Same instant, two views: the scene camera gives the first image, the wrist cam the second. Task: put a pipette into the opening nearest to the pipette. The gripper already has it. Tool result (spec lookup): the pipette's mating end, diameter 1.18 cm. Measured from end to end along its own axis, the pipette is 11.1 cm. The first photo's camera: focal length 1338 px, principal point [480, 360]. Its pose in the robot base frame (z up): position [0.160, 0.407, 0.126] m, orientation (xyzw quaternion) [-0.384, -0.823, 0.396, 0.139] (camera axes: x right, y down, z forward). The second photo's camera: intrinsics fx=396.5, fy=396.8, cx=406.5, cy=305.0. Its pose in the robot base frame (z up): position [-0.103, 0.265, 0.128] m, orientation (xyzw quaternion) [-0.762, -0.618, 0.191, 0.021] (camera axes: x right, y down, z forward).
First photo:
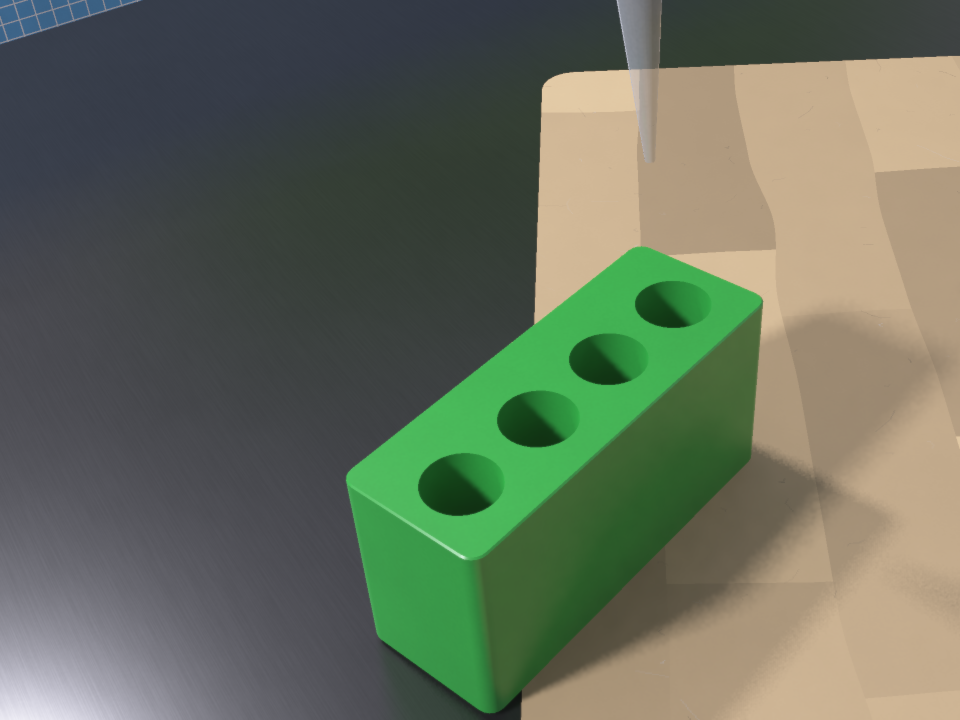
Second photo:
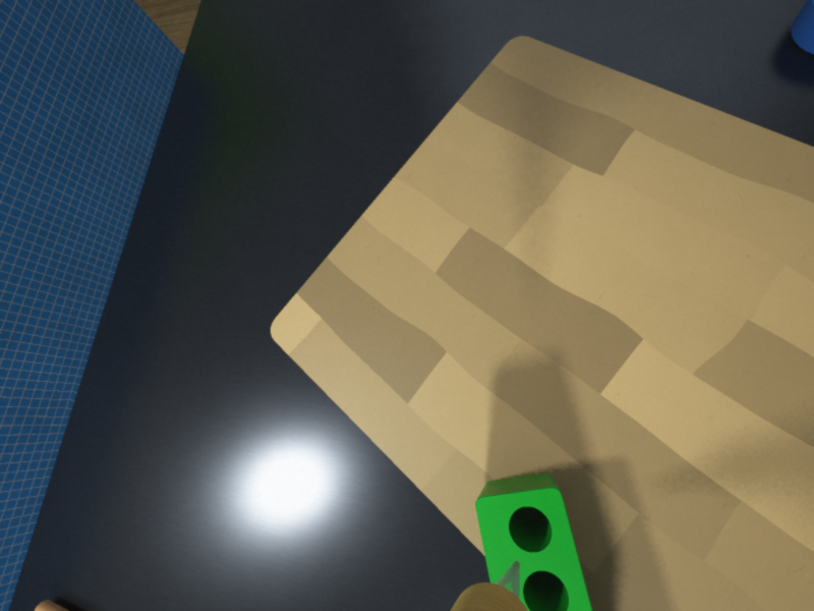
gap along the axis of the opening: 40 mm
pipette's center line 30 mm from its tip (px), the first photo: [641, 37]
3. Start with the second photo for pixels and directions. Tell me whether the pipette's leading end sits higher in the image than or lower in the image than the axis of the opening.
lower
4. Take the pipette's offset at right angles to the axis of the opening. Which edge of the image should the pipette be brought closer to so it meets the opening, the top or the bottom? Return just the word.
top
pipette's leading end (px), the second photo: [516, 564]
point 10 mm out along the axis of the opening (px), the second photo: [530, 535]
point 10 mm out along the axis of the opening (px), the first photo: [673, 271]
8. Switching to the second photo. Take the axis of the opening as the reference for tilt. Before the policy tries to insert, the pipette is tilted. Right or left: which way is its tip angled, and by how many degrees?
Right, 6 degrees
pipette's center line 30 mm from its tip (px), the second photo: [505, 597]
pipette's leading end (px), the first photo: [650, 160]
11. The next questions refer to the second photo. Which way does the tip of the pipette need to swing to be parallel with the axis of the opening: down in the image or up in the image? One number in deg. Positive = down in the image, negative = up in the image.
0
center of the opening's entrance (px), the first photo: [673, 303]
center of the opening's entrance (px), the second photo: [530, 529]
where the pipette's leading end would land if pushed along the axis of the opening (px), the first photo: [649, 298]
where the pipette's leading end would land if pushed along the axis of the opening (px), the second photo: [517, 535]
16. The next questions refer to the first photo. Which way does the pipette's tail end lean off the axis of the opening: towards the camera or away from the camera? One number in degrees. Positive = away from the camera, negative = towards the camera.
4
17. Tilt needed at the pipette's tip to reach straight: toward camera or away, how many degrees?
Away, 4°
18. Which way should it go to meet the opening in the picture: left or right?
Right
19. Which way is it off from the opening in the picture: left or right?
Left
